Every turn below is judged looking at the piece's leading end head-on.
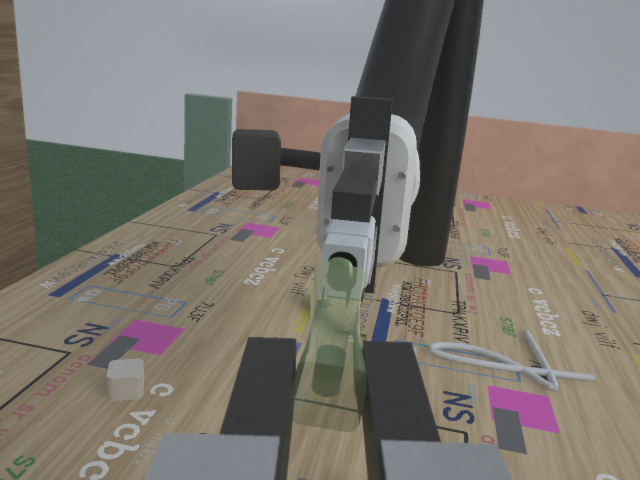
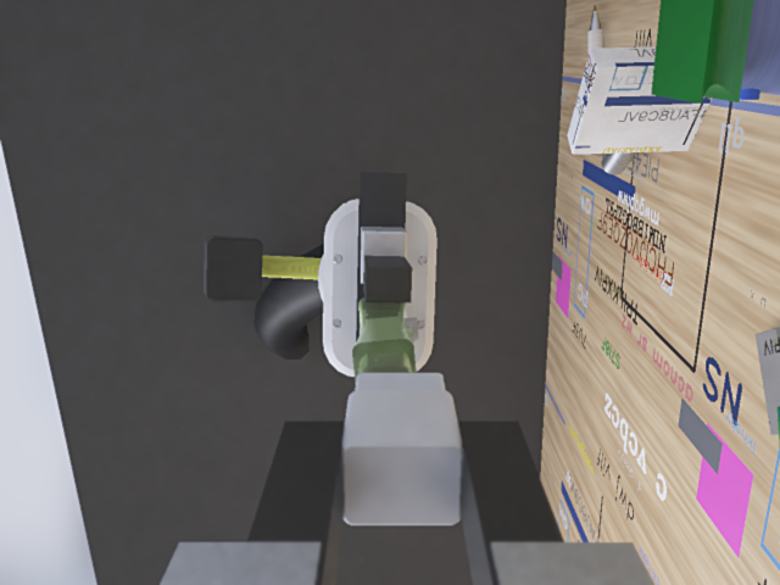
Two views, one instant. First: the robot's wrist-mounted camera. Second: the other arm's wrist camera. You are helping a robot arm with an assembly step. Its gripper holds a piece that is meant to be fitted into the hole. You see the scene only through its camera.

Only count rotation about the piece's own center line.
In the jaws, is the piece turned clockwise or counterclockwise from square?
counterclockwise
